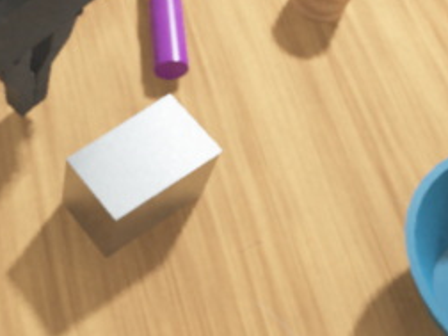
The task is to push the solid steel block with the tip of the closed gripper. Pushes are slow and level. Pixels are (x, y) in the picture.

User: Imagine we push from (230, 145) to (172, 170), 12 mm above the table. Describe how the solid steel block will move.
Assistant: It slides along with almost no turn.
